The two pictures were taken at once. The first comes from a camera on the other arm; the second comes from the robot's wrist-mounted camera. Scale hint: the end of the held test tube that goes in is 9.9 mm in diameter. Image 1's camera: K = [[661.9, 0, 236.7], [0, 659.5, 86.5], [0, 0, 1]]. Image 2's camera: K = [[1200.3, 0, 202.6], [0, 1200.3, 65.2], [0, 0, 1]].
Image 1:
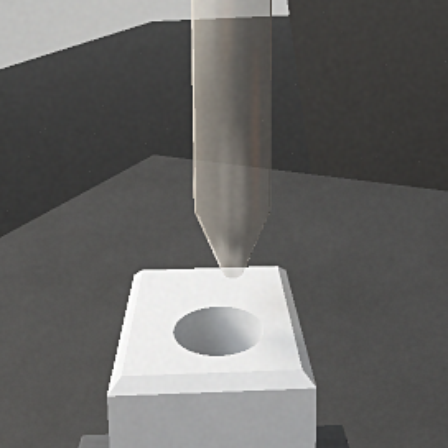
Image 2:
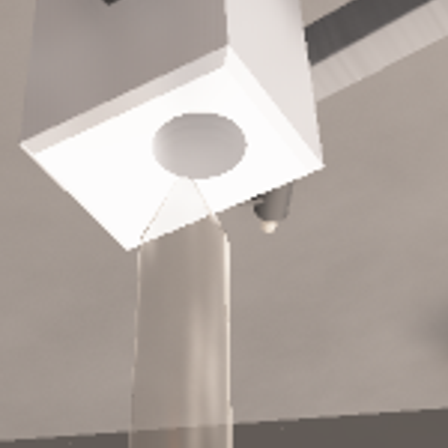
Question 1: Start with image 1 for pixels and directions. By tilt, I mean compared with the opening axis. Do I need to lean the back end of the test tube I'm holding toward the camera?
Yes.
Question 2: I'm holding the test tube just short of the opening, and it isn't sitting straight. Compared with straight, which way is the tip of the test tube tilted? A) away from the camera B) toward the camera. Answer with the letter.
B
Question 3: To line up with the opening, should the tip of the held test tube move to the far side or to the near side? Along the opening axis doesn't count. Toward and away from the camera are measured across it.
near side
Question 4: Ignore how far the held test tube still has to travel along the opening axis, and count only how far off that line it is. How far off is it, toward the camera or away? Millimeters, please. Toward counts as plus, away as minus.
-1.1 mm
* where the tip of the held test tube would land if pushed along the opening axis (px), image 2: (183, 139)
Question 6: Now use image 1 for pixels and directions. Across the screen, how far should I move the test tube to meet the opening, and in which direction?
2.0 mm to the left
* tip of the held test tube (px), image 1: (232, 273)
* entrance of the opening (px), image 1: (218, 329)
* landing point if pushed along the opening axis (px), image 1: (233, 324)
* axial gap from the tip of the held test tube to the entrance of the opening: 7.3 mm
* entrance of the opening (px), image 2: (199, 146)
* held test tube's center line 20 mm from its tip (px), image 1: (232, 125)
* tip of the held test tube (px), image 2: (184, 183)
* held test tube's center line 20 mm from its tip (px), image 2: (182, 323)
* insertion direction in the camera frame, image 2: [-0.03, -0.66, 0.75]
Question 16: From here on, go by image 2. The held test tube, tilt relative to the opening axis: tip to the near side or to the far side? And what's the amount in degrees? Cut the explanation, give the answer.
1 degree to the near side
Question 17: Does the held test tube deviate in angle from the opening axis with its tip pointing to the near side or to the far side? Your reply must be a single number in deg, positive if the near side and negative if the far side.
+1
